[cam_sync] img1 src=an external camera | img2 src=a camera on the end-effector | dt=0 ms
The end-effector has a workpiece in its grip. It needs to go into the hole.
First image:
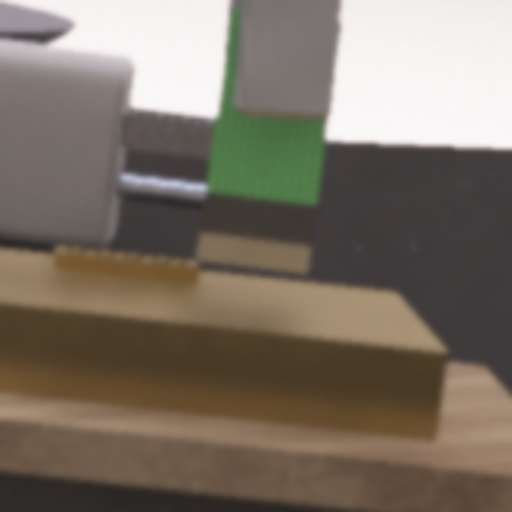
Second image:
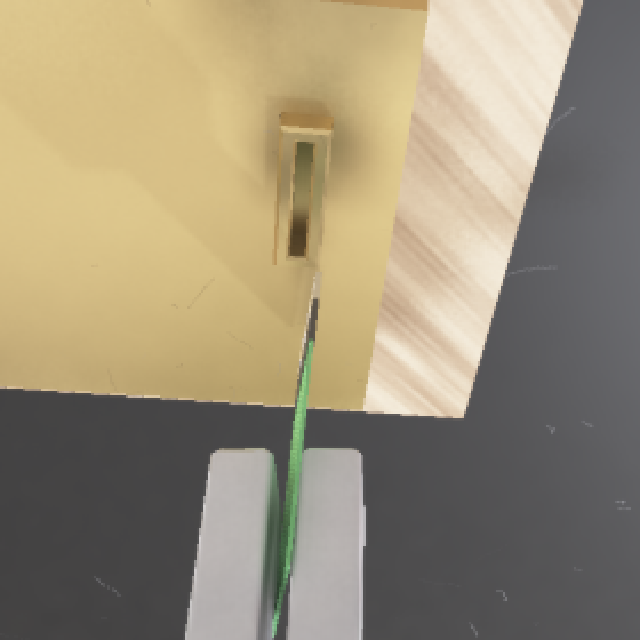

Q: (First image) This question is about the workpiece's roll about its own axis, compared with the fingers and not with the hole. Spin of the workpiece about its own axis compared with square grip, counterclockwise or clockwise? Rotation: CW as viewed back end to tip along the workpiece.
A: Clockwise

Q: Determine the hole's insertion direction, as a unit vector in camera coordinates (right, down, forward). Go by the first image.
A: [-0.11, 0.98, 0.16]

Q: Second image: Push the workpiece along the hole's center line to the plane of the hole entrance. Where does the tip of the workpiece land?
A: [310, 314]

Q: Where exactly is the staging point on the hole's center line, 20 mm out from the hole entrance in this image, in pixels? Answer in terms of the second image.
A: [288, 350]

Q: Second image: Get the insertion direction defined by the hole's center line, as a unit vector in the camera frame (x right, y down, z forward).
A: [0.00, -0.73, 0.68]

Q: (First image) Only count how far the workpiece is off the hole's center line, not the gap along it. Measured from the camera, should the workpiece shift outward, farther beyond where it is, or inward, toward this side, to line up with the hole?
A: Inward

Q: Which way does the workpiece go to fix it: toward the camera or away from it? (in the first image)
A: Toward the camera, 4.1 mm.

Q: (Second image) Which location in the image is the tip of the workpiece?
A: [310, 316]

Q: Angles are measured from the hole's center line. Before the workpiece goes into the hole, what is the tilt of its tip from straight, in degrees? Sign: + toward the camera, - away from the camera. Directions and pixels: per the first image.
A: -2°

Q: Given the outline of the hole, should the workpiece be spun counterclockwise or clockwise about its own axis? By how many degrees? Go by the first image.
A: Counterclockwise, 3 deg

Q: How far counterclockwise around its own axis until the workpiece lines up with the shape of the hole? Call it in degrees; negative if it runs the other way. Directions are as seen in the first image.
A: 3

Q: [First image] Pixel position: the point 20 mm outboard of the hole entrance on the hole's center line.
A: [145, 117]

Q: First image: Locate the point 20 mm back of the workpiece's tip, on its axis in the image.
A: [271, 129]

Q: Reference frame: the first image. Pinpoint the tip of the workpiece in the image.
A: [251, 266]

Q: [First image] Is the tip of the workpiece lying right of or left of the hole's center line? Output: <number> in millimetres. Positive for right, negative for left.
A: 17.7

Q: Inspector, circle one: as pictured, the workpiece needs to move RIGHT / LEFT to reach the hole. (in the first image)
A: Left

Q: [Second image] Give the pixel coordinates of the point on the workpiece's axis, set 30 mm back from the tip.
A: [285, 543]

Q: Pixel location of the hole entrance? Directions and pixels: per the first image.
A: [127, 256]

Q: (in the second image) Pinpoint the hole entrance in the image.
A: [300, 204]

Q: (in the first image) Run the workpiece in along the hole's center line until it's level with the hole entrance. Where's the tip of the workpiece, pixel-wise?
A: [251, 267]
